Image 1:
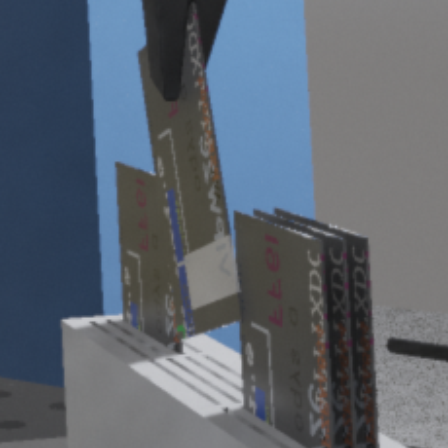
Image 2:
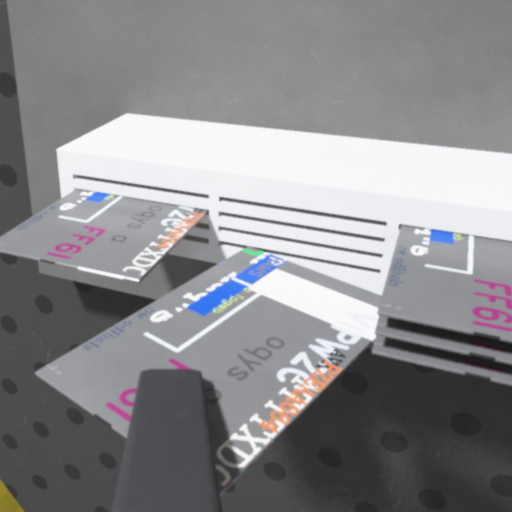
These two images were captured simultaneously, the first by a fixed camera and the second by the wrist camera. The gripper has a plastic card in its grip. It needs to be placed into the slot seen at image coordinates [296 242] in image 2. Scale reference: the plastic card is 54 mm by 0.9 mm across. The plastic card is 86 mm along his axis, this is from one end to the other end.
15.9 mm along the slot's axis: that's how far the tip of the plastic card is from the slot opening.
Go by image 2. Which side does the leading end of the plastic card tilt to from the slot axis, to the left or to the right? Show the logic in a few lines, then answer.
Leading end at [321, 273]
50 mm back along its center line: [219, 349]
If it were straight, that would be at [275, 370]
The difference has a component of 59.1 px to the left
At about 4.21 px/mm, that's 59.1 / 4.21 = 14.0 mm
Its rear end leans asin(14.0 / 50) = 16° that way, so its leading end points to the right
Answer: Right
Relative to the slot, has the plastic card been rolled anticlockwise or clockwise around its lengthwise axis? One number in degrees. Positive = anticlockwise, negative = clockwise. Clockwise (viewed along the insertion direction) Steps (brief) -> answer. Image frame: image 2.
Across its leading end, its midline runs from [251, 248] to [402, 304]
Matched to the slot, that would run from [251, 249] to [402, 303]
So it's rolled about 1° clockwise
Answer: -1
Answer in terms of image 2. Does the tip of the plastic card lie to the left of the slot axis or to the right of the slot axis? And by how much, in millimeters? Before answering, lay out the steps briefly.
Leading end at [321, 273], slot at [296, 242]
Gap along the axis ≈ 15.9 mm
Pushed straight in, it lands at [331, 251]
Its miss has a component of 35.6 px to the right
Scale that way ≈ 3.11 px/mm
Offset = 35.6 / 3.11 = 11.4 mm
Answer: 11.4 mm right
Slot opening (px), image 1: [201, 379]
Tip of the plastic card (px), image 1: [210, 331]
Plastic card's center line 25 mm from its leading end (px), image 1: [196, 239]
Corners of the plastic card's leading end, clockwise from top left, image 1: [180, 340], [239, 320], [243, 320], [183, 340]
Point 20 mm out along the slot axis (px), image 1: [198, 307]
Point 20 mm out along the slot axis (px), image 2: [279, 269]
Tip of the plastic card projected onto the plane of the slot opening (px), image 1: [213, 389]
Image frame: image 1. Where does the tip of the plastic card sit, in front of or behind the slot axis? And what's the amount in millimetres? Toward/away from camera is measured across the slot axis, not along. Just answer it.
11.5 mm in front
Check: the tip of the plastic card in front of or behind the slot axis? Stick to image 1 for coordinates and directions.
In front
